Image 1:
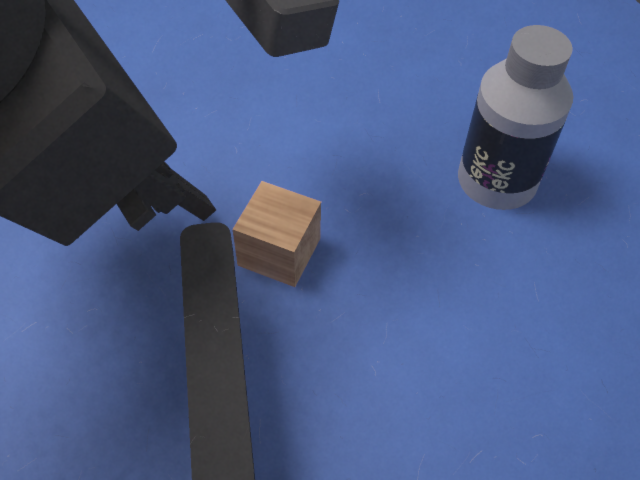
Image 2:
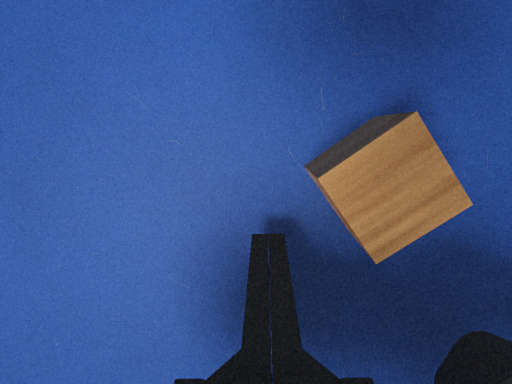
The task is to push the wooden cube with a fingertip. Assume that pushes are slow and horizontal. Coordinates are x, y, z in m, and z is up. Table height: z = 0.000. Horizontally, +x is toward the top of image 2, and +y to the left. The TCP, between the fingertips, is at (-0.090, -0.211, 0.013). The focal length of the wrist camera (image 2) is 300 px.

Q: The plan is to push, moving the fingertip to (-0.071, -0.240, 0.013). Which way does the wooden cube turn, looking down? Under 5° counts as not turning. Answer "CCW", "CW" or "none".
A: none
